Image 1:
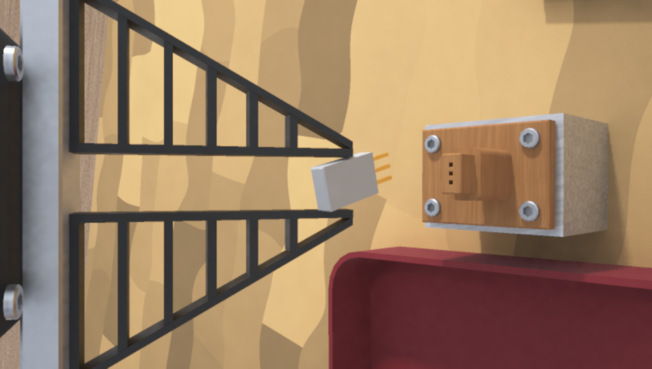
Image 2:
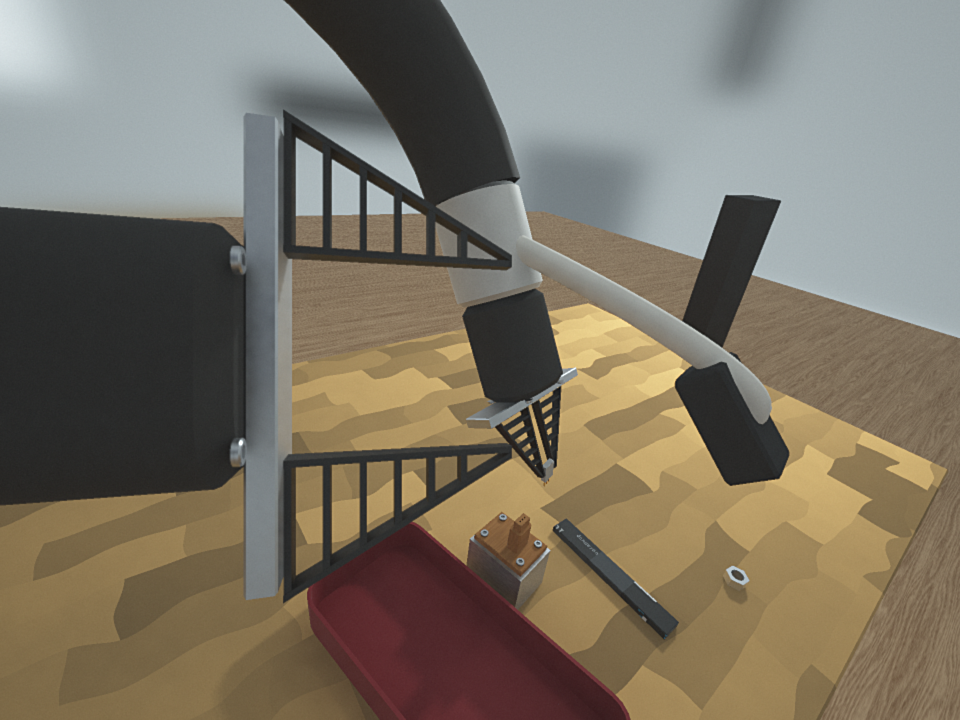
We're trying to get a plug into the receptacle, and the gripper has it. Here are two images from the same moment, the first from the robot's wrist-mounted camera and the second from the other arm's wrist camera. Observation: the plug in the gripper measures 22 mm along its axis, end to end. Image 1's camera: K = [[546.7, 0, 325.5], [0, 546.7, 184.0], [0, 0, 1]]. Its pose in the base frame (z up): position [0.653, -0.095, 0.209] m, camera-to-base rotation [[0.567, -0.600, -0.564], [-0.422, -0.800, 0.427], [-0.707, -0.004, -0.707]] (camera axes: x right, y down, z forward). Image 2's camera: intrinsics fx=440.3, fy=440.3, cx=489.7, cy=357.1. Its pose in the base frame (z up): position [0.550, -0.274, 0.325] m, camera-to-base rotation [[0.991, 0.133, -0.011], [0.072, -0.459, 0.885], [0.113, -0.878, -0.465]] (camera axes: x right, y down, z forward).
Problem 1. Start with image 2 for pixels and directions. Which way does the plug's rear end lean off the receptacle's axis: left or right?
left
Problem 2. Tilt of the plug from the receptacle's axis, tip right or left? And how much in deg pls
5.9 degrees right
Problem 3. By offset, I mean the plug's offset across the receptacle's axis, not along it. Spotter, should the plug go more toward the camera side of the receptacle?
No
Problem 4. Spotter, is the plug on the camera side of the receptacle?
Yes
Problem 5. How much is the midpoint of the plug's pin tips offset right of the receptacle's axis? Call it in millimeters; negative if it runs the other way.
11.1
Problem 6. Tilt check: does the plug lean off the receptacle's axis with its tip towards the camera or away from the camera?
away
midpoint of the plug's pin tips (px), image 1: [388, 165]
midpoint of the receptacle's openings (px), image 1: [450, 173]
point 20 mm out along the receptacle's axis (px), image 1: [409, 172]
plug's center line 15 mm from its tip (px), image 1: [343, 181]
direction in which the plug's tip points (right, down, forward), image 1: [0.68, -0.24, 0.69]
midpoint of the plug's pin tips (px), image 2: [546, 483]
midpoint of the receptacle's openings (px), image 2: [522, 519]
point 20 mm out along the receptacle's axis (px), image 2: [526, 499]
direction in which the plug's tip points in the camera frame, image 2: [0.04, 0.78, 0.62]
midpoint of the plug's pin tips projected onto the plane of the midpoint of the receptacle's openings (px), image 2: [536, 528]
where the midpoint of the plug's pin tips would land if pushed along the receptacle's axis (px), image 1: [489, 170]
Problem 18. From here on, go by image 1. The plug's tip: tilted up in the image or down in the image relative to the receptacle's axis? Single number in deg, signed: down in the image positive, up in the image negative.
-13.8
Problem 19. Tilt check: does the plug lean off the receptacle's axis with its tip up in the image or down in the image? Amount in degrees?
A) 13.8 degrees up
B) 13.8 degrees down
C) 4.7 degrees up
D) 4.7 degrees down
A
